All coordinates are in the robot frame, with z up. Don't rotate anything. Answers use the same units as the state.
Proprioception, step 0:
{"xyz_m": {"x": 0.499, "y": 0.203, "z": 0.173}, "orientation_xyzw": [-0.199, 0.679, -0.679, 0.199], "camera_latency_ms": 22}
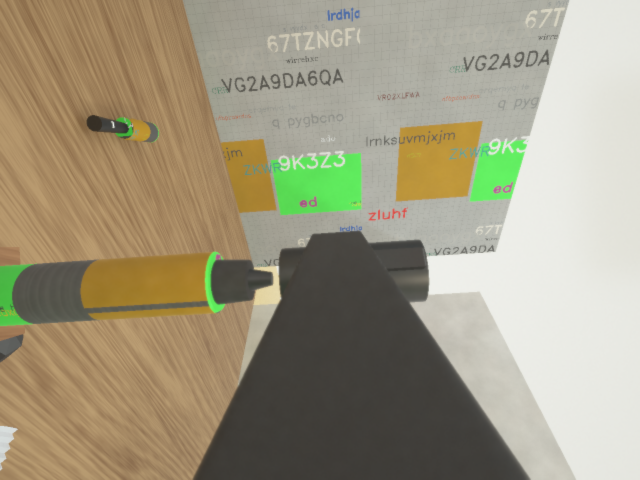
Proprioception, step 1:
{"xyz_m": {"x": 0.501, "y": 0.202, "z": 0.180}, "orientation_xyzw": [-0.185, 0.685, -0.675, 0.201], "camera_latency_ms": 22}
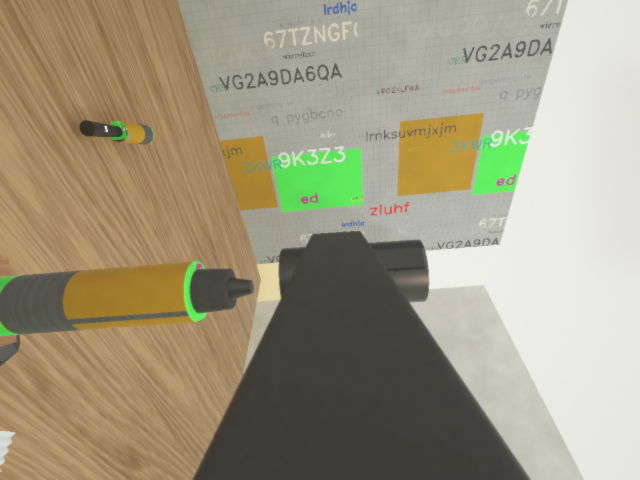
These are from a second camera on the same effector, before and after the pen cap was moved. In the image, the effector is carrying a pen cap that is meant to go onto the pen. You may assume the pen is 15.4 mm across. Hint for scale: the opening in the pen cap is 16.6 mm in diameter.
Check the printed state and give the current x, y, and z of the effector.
{"x": 0.501, "y": 0.202, "z": 0.180}
